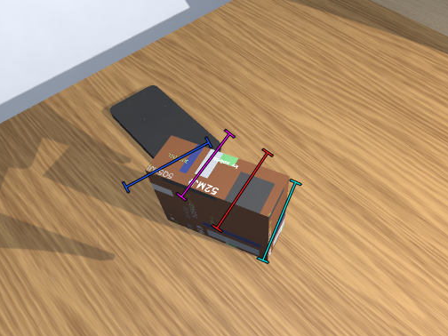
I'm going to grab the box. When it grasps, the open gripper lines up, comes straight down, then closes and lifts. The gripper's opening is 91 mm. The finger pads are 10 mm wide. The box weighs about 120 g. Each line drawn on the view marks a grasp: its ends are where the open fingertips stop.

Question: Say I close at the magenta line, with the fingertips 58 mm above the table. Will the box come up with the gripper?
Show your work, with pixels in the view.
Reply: Open fingertips: (181, 196) and (229, 133)
Way in: a finger hits the box at (175, 181).
Answer: No.
